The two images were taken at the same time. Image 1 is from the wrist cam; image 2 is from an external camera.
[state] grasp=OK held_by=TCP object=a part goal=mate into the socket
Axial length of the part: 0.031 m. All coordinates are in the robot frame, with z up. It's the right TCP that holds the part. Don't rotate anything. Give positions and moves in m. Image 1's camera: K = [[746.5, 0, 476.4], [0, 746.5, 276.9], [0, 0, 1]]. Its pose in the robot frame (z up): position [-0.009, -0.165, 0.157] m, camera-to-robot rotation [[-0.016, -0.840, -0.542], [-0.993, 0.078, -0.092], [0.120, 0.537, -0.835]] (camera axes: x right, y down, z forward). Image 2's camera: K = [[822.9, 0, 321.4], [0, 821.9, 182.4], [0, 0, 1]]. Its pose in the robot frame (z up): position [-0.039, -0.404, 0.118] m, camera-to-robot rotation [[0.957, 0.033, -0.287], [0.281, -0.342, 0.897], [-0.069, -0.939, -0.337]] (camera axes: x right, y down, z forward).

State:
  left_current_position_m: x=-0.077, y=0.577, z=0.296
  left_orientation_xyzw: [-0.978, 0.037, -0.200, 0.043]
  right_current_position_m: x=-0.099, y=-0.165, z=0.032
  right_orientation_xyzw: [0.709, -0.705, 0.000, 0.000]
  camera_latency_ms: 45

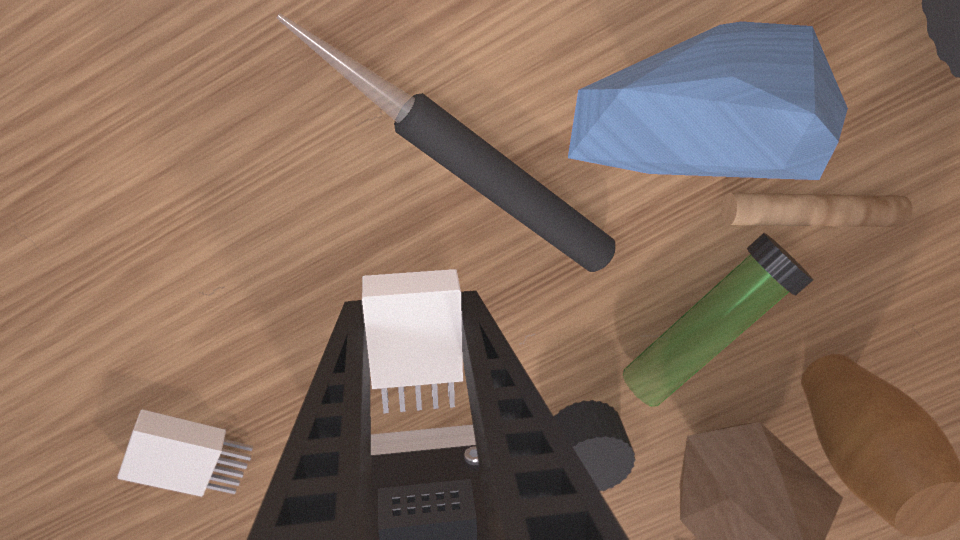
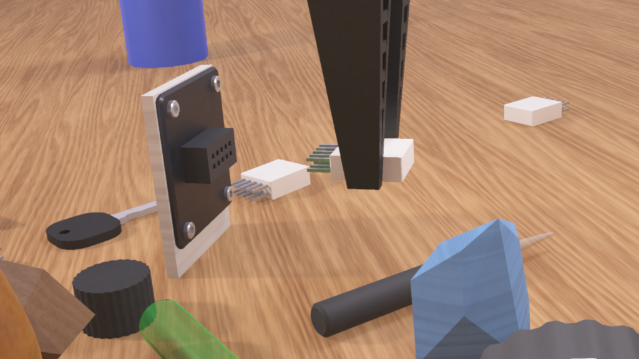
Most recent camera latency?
45 ms

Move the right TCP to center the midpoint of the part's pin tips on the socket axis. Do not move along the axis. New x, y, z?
x=-0.099, y=-0.165, z=0.032

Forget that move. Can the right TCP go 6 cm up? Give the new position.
x=-0.099, y=-0.165, z=0.092
